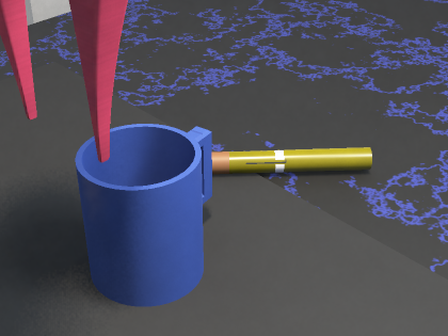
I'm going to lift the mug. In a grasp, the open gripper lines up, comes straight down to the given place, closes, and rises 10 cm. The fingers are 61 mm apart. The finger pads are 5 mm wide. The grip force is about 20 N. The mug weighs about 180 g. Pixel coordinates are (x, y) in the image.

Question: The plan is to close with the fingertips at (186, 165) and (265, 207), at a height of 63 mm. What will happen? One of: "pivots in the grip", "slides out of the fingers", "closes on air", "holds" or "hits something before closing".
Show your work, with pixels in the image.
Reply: Way in: a finger hits the mug at (187, 136).
Answer: hits something before closing
